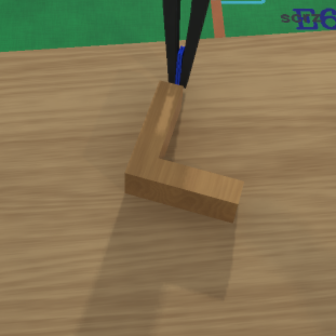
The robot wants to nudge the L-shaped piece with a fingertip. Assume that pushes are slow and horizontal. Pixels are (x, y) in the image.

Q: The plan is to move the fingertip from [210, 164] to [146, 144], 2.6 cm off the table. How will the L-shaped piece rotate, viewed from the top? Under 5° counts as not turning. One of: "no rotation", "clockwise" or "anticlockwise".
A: no rotation
